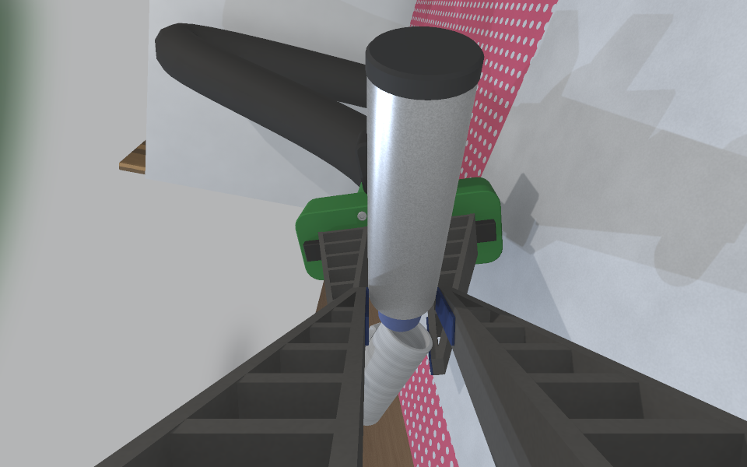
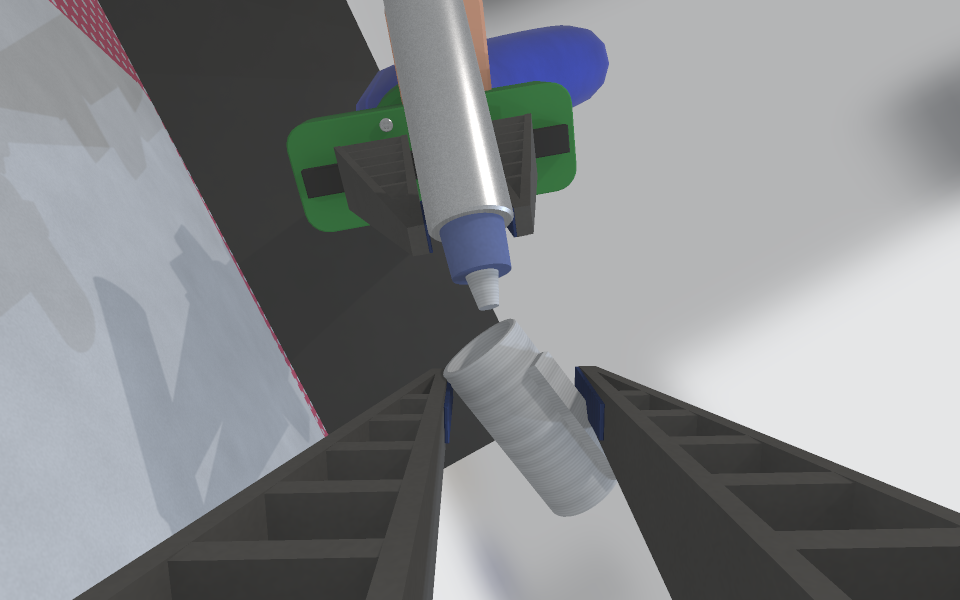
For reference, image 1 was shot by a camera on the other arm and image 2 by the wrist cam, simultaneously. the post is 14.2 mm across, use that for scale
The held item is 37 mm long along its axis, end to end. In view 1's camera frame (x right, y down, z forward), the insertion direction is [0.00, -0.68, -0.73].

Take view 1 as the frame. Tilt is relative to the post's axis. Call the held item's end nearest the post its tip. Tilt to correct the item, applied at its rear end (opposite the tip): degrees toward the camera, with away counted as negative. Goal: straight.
-25.1°

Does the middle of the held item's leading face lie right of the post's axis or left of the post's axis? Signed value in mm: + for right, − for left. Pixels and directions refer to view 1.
3.5

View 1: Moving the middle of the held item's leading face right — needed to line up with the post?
No

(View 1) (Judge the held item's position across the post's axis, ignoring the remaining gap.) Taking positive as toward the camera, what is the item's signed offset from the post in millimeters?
-3.3 mm

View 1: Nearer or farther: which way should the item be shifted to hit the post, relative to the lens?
Nearer

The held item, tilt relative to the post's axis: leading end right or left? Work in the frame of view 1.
Right
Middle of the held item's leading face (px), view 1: [409, 330]
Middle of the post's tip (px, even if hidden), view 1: [398, 325]
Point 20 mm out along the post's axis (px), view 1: [395, 355]
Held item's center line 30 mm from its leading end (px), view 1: [367, 390]
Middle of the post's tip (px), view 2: [489, 307]
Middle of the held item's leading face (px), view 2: [478, 346]
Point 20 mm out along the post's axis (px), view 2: [509, 403]
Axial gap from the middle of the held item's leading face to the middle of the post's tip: 8.0 mm
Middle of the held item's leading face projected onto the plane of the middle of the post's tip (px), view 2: [470, 307]
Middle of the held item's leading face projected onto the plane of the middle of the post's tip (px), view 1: [410, 317]

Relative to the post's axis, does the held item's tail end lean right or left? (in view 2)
Right

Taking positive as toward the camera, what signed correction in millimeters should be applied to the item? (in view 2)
-3.0 mm
